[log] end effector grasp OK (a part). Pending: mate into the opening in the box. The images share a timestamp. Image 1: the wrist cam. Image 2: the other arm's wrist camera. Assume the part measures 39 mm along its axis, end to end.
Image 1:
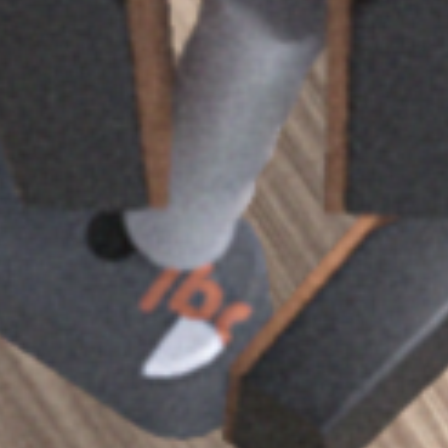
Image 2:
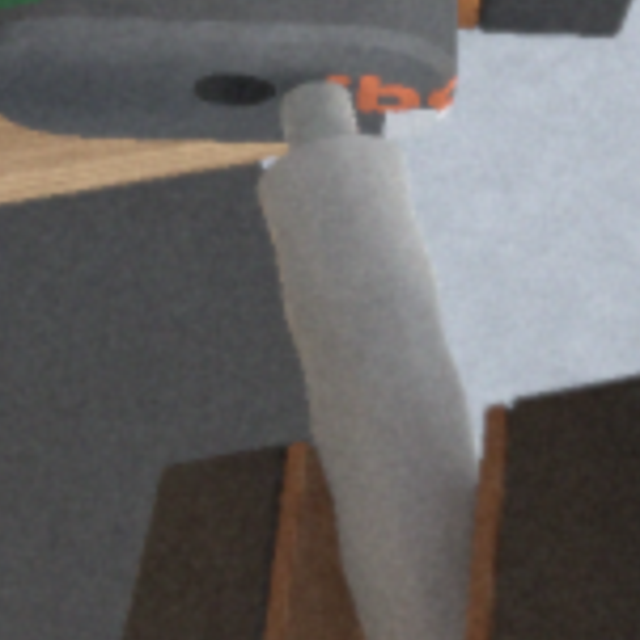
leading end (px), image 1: (168, 244)
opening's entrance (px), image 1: (114, 234)
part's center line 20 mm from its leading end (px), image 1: (218, 127)
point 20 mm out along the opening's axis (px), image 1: (76, 112)
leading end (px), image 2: (313, 100)
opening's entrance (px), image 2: (234, 90)
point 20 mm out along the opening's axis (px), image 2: (222, 433)
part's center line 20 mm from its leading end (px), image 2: (391, 420)
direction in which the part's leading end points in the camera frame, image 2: [-0.21, -0.89, 0.40]
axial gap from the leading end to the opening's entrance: 1.1 mm
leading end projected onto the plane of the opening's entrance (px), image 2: (314, 82)
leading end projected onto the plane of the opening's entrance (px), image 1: (169, 250)
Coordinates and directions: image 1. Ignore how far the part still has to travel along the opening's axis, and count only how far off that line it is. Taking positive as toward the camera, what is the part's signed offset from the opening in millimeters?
+2.6 mm
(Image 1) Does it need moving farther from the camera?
Yes.
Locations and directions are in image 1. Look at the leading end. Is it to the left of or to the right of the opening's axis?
right
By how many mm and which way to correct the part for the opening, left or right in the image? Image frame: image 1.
3.9 mm left
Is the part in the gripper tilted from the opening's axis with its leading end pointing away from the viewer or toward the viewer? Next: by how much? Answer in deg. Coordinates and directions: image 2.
10° away
